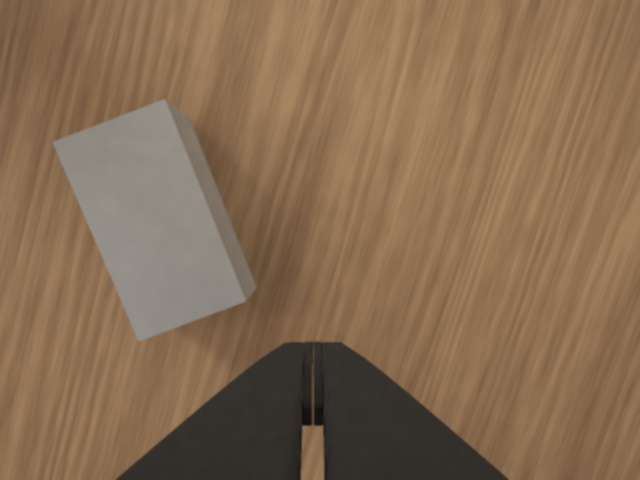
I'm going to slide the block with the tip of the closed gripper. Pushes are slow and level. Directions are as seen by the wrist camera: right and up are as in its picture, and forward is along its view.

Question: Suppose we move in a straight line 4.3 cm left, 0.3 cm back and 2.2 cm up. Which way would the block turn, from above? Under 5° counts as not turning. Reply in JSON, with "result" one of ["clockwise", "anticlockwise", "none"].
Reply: {"result": "clockwise"}

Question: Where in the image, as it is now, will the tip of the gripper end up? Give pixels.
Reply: (155, 270)

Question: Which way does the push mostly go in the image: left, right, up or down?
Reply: left

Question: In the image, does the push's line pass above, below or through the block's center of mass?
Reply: Below it

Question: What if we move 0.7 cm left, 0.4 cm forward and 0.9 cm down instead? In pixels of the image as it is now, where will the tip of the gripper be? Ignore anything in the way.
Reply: (290, 376)

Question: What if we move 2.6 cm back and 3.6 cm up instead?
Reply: (310, 214)
